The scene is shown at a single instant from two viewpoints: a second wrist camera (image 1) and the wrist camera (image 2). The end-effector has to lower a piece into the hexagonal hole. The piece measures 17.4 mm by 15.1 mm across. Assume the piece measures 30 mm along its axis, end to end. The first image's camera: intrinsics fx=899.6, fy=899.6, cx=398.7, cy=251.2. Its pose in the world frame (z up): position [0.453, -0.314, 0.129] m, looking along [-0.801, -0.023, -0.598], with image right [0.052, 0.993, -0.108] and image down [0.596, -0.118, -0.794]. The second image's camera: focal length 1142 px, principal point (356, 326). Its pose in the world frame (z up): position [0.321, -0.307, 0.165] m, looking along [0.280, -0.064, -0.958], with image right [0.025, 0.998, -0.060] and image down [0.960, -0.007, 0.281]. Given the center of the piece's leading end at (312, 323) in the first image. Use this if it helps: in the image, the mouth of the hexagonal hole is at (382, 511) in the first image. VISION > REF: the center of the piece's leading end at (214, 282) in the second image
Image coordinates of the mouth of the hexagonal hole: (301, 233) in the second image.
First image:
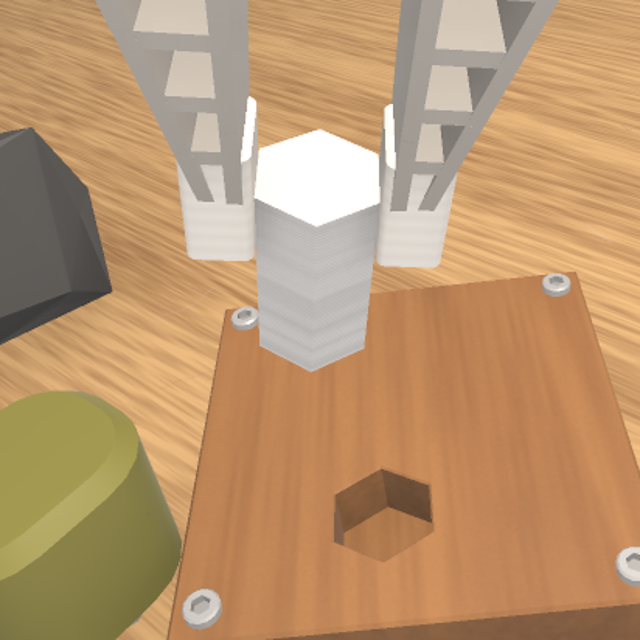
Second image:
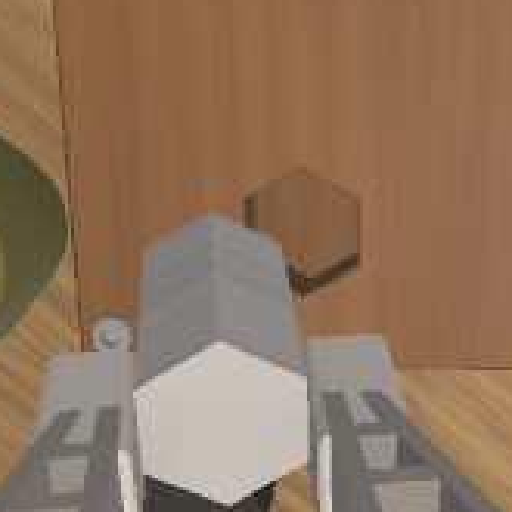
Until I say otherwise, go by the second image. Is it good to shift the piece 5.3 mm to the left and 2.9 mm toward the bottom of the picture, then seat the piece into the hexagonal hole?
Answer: No. That move goes the wrong way. Swing the piece's tail end 11° to the left and 11° toward the top of the picture, pivoting on its tip. Shift the piece 5.3 mm to the right and 2.9 mm toward the bottom of the picture. Then slide it straight in.

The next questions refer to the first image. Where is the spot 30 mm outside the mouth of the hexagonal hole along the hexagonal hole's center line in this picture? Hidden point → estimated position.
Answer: (358, 390)

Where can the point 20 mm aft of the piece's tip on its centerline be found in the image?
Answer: (316, 231)

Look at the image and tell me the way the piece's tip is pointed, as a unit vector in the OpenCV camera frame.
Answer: [-0.09, 0.67, 0.74]

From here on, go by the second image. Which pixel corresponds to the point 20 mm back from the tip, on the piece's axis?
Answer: (220, 370)

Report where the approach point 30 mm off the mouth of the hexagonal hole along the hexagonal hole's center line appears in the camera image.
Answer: (275, 282)

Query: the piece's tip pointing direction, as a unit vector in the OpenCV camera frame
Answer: [-0.14, -0.46, 0.88]

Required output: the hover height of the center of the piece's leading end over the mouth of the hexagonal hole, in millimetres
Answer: 41.9

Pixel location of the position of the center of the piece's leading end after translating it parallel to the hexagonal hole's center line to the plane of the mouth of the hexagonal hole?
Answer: (265, 213)

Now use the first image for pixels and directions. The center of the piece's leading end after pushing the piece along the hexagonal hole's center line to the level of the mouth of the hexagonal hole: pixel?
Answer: (352, 500)

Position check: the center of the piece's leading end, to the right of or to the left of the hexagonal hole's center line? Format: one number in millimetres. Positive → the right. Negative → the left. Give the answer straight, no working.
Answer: -4.7

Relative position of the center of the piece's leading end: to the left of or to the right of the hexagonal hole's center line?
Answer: left
